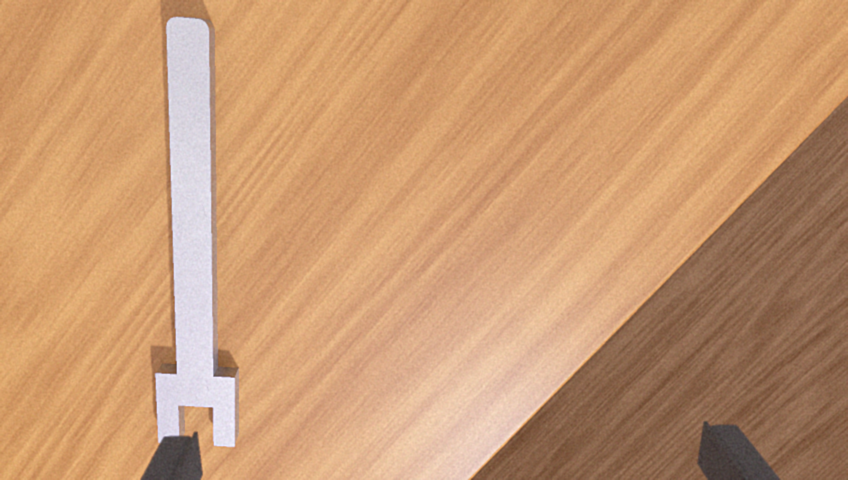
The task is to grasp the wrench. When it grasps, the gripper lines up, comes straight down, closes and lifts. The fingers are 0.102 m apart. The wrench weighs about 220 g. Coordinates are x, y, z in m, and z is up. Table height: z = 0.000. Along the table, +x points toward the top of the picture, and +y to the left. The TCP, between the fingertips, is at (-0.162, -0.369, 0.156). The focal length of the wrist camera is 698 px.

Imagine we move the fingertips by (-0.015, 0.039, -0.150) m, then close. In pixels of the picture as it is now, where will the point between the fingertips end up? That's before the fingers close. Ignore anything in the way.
(331, 261)

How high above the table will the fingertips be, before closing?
0.006 m

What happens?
A finger hits the wrench on the way in.

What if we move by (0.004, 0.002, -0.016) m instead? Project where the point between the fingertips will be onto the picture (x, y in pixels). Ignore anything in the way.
(439, 391)

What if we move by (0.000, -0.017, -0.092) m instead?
(484, 278)

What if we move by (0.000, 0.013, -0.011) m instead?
(389, 418)
